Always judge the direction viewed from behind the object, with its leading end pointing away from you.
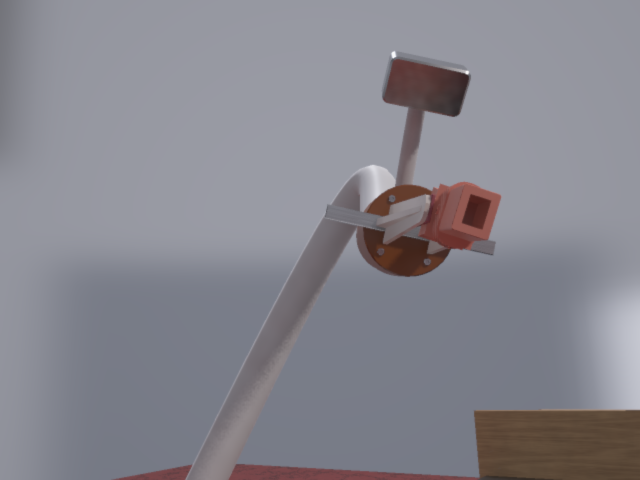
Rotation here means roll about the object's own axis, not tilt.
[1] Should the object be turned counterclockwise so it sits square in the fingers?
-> no

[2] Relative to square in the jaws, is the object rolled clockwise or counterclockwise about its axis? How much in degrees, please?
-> counterclockwise, 5°
